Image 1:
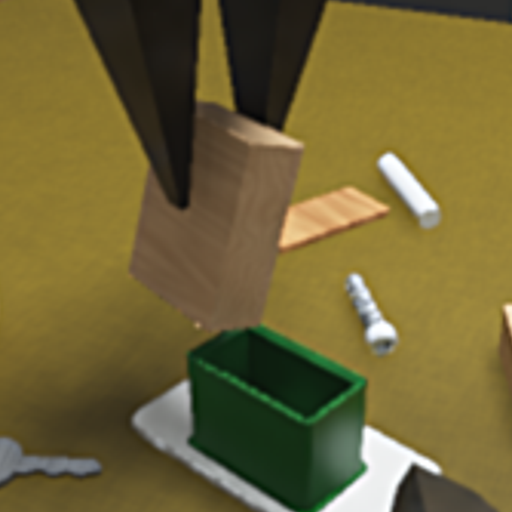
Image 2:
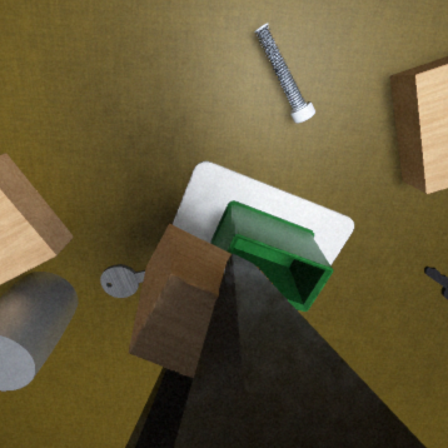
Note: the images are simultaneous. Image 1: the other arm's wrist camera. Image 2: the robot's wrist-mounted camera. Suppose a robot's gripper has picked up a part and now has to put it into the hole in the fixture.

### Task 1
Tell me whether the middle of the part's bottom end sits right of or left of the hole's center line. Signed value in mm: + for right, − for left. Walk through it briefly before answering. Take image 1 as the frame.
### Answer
Leading end at (192, 300), hole at (275, 365)
Gap along the axis ≈ 10.7 mm
Pushed straight in, it lands at (194, 325)
Its miss has a component of 79.1 px left
Scale that way ≈ 2.91 px/mm
Offset = 79.1 / 2.91 = 27.2 mm
Answer: -27.2
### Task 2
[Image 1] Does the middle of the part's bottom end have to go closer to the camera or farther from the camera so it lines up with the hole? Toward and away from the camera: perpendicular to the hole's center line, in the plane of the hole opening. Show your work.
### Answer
Image 1: leading end at (192, 300), hole at (275, 365)
Image 2: leading end at (203, 266), hole at (273, 275)
Let g be the gap along the axis, d the offset away from image 1's camera, and s the offset to the right in image 1
s ≈ -27.2 mm
In image 1 it looks 23.5 mm out along the axis: 0.81 g + 0.59 d + 0.03 s = 23.5
In image 2 it looks -11.7 mm out along the axis: 0.61 g - 0.79 d - 0.1 s = -11.7
Solving: g = 10.7 mm, d = 26.5 mm
Answer: closer
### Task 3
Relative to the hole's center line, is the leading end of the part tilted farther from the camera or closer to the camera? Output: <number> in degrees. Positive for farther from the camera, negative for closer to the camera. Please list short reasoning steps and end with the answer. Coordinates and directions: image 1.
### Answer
If it were straight, the part would be seen about 58° from end-on
It's seen about 68° from end-on
Its rear end leans 68 - 58 = 10° farther from the camera, so its leading end points closer to the camera
Answer: -10
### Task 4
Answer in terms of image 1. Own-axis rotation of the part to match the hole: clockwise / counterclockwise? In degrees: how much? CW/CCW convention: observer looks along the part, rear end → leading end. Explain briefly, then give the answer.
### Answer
Across its leading end, its midline runs from (166, 302) to (216, 297)
Matched to the hole, that would run from (169, 304) to (214, 296)
So it's rolled about 8° clockwise
Answer: 8° counterclockwise
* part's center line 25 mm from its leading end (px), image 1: (207, 233)
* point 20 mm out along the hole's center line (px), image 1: (274, 315)
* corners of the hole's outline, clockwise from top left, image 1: (196, 352), (247, 322), (356, 379), (307, 415)
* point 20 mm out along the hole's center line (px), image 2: (280, 302)
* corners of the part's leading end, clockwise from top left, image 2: (169, 224), (256, 267), (235, 306), (147, 265)
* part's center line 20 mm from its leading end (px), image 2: (209, 283)
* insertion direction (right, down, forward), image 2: [-0.01, -0.36, 0.93]
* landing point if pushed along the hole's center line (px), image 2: (204, 254)
